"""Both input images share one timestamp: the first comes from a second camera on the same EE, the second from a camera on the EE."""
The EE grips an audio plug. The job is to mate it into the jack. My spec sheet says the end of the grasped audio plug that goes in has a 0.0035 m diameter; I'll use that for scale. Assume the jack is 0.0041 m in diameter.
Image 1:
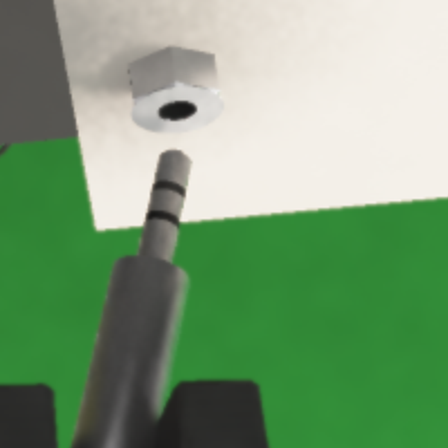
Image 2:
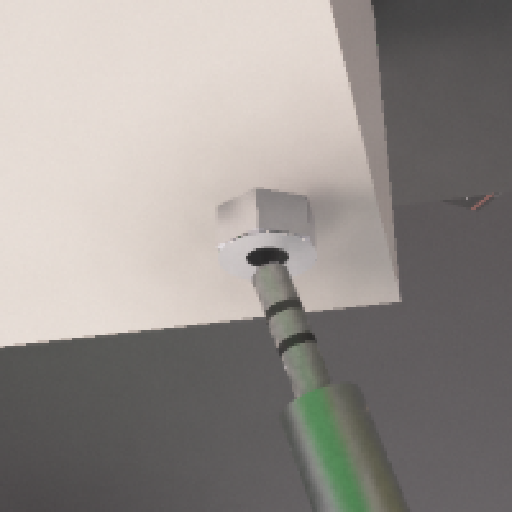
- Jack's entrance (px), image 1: (177,110)
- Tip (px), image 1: (176,155)
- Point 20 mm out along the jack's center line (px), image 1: (201,292)
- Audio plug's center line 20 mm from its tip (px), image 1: (139,329)
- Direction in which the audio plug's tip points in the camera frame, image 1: [0.27, -0.80, 0.54]
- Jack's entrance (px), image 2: (267,257)
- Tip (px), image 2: (267,269)
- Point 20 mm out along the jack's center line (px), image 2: (275,455)
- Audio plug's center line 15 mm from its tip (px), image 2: (323,414)
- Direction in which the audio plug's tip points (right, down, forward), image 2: [-0.32, -0.81, 0.49]
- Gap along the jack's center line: 3.3 mm
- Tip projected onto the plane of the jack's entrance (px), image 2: (266,238)
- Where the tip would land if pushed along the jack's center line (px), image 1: (172,128)
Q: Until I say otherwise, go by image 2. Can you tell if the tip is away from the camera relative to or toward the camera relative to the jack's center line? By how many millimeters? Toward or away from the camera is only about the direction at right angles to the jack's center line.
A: 3.6 mm toward
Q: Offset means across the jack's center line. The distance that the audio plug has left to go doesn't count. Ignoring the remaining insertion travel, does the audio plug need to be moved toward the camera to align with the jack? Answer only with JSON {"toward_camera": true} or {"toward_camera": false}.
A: {"toward_camera": false}
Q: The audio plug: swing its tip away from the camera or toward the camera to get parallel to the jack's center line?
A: Away
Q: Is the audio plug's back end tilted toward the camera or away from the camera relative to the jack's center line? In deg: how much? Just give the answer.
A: 2 degrees away
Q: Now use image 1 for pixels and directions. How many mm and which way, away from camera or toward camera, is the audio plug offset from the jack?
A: 3.6 mm away from the camera.
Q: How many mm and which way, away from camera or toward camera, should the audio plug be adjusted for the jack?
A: 3.6 mm toward the camera.
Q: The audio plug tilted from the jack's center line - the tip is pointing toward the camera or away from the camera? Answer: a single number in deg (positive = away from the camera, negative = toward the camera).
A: +5
